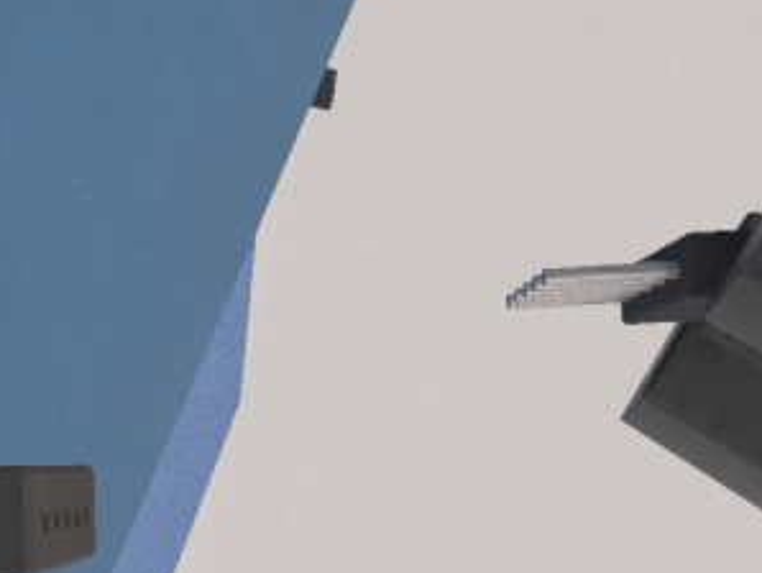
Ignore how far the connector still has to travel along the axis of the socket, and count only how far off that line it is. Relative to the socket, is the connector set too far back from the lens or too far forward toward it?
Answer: Too far back from the lens, 1.4 mm.
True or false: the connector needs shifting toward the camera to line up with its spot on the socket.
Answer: True
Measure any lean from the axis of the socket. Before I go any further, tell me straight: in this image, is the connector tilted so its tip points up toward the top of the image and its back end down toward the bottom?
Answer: No
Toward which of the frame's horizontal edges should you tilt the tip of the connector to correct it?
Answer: Toward the top edge
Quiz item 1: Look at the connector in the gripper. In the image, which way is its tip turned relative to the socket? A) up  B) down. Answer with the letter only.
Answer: B
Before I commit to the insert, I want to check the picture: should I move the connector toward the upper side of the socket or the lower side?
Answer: Move it toward the lower side in the picture.
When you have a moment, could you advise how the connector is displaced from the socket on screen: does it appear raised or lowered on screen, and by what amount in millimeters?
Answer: Raised, 12.8 mm
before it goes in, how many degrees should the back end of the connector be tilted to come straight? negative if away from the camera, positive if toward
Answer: +7°
